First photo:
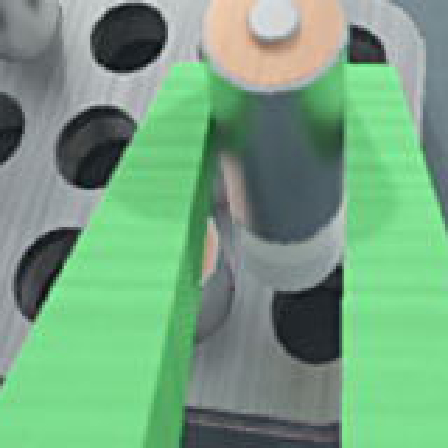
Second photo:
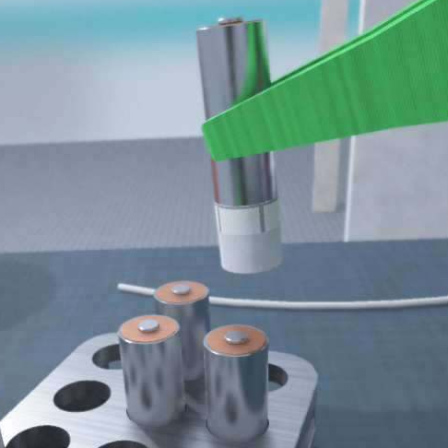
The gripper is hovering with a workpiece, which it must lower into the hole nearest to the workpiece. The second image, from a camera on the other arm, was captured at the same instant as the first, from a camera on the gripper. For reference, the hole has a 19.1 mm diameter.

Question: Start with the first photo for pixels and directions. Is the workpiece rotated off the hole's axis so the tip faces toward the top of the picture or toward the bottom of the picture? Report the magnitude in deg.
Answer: 5 deg down
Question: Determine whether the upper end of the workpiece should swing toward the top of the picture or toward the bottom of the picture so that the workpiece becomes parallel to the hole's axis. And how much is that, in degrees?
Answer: 5 deg down
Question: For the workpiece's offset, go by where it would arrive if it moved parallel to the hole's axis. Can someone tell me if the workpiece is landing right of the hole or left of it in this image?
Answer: It's landing left of it.
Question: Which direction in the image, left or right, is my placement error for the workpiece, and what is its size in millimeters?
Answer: Left, 3.6 mm
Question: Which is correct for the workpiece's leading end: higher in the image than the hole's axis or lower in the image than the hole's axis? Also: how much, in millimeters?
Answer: 1.8 mm higher
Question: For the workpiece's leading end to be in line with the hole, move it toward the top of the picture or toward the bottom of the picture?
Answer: down
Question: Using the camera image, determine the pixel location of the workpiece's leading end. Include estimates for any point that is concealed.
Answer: x=291, y=233
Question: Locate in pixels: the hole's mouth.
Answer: x=317, y=310
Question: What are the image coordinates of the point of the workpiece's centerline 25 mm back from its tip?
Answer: x=285, y=167
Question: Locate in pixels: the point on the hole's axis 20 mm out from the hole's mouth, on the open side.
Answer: x=315, y=282
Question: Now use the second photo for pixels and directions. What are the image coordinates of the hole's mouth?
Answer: x=259, y=376
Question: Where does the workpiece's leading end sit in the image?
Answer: x=252, y=262
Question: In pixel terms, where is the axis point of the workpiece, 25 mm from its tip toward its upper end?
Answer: x=244, y=180
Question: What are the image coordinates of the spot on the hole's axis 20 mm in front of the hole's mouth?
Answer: x=259, y=324
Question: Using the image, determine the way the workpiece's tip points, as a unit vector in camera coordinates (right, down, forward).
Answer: [0.12, 0.89, 0.44]
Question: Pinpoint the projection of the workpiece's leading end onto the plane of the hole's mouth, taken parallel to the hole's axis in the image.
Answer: x=252, y=382
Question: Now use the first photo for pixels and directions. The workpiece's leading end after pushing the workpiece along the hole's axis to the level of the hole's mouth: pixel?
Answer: x=299, y=300
